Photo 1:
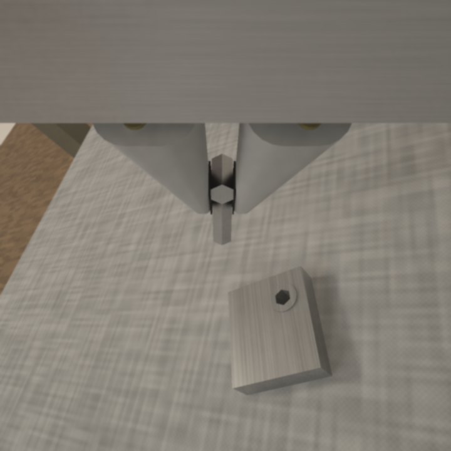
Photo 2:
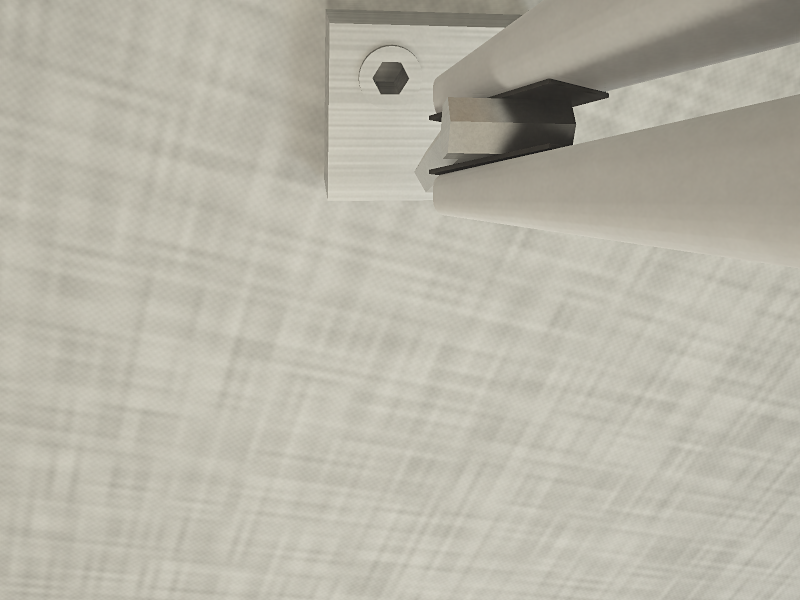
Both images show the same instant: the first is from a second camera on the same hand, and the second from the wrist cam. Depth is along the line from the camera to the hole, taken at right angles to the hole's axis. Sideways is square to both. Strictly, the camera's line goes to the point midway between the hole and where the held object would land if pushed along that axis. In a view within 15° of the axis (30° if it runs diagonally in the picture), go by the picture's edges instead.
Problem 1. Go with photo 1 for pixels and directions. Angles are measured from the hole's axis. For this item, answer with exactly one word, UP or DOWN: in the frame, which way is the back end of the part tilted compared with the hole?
UP
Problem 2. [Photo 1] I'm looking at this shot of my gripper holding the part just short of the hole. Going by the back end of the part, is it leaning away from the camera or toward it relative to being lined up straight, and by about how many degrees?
Toward the camera, 17°
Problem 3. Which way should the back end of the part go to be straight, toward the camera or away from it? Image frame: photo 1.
Away from the camera, by 17°.
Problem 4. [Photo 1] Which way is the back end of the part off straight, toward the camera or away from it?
Toward the camera, by 17°.
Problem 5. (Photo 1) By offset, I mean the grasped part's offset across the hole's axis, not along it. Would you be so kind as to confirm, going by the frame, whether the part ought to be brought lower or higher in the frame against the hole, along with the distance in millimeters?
Lower, 1.2 mm
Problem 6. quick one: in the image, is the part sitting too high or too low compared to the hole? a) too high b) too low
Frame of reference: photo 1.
a
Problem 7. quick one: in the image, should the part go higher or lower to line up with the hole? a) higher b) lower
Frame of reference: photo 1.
b
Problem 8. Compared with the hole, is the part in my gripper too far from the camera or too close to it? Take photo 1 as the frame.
It's too close to the camera.
